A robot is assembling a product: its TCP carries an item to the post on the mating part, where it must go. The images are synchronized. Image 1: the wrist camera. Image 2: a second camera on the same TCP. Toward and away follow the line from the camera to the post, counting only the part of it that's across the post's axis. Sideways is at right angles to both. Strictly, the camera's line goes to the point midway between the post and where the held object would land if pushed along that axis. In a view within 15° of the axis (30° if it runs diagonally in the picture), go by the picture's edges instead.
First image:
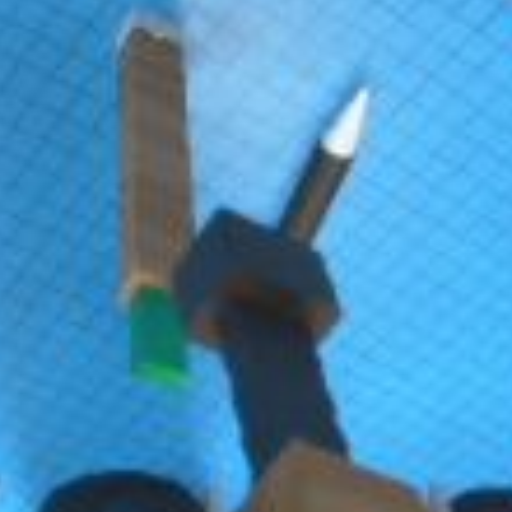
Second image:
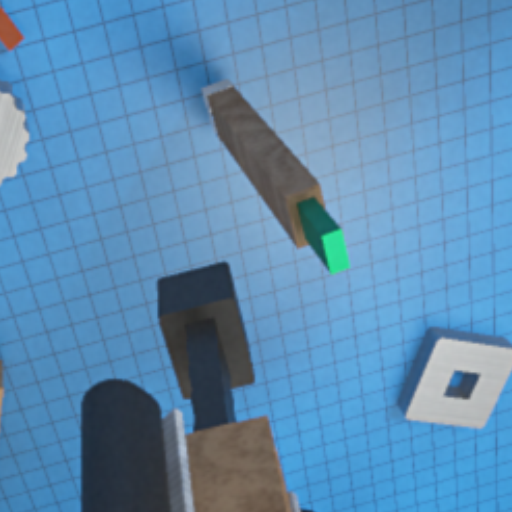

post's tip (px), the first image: (160, 375)
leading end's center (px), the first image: (246, 264)
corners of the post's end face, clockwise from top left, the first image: (143, 359), (189, 375), (177, 390), (131, 375)
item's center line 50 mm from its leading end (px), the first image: (300, 465)
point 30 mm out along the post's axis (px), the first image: (165, 502)
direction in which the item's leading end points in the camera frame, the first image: [-0.17, -0.71, 0.68]
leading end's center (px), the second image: (203, 311)
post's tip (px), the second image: (336, 252)
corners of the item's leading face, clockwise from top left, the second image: (155, 278), (228, 259), (249, 342), (180, 359)
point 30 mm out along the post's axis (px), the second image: (382, 310)
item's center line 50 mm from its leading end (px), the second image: (218, 442)
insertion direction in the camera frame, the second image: [-0.18, -0.57, 0.80]
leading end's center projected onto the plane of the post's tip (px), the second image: (201, 307)
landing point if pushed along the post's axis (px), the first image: (245, 256)

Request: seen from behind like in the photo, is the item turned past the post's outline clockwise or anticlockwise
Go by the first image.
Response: clockwise

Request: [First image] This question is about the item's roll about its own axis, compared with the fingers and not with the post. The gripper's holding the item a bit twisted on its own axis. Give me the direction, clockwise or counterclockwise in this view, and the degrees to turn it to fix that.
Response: Counterclockwise, 30.9°

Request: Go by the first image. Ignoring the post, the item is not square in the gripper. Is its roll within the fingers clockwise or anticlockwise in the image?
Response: Clockwise

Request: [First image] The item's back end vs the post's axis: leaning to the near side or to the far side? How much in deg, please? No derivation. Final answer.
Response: near side, 6.9°

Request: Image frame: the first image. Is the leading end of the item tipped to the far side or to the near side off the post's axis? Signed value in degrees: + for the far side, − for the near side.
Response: +6.9

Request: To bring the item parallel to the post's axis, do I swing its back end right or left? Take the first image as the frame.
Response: left

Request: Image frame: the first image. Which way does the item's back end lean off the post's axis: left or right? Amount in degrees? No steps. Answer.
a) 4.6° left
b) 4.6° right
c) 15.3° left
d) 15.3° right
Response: b

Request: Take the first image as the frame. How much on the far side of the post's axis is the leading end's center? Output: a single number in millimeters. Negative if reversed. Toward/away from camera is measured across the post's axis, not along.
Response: -28.2

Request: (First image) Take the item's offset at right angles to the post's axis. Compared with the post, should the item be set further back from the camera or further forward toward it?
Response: Further back

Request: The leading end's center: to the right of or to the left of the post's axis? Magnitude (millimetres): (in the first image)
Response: right, 16.7 mm

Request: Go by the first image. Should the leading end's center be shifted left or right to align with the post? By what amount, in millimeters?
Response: left, 16.7 mm

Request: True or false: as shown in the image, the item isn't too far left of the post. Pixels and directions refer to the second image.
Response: False

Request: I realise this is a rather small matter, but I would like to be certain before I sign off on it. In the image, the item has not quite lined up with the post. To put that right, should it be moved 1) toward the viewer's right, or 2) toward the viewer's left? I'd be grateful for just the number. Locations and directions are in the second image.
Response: 1
